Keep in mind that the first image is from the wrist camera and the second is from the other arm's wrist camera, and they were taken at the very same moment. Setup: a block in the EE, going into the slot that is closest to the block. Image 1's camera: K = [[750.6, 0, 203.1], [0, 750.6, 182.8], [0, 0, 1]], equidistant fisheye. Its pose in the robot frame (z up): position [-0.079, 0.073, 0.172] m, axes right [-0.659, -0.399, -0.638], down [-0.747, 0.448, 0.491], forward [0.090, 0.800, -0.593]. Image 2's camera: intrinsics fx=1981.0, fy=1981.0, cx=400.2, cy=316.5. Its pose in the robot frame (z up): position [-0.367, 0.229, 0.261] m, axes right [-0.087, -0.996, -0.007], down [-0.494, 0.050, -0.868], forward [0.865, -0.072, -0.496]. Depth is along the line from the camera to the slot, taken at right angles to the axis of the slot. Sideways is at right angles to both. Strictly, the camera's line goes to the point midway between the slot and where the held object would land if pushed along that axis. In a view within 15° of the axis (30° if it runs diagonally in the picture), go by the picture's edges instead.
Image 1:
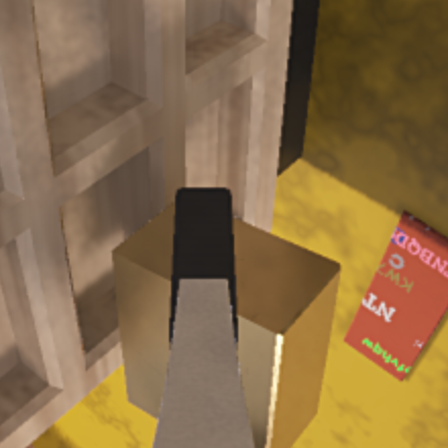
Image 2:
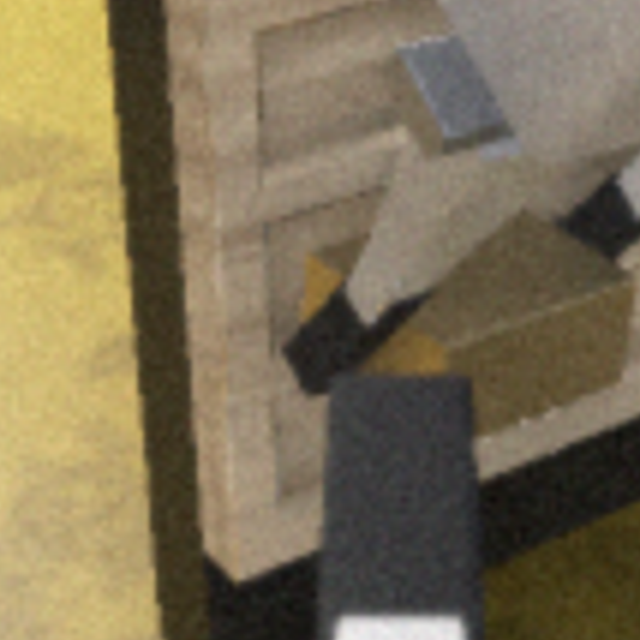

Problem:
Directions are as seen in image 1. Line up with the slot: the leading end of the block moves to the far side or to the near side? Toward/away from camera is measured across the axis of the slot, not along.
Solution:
near side
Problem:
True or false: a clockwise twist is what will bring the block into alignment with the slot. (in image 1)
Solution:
False
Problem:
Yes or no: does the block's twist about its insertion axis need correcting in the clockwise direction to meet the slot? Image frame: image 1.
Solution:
No
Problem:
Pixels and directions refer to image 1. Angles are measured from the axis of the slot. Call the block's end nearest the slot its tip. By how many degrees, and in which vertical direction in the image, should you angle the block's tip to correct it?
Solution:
5° up
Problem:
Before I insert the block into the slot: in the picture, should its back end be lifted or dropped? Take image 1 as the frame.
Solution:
Dropped
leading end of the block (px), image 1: (151, 303)
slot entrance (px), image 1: (121, 261)
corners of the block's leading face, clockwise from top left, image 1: (111, 250), (178, 198), (182, 343), (127, 397)
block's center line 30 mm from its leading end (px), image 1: (280, 370)
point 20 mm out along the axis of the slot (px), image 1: (197, 311)
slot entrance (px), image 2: (384, 255)
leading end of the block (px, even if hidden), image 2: (399, 274)
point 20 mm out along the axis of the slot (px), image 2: (454, 301)
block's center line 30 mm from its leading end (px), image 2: (519, 354)
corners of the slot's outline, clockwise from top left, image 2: (274, 230), (487, 163), (485, 278), (279, 351)
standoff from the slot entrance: 9.8 mm
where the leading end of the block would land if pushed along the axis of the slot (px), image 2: (366, 252)
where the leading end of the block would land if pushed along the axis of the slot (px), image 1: (116, 279)
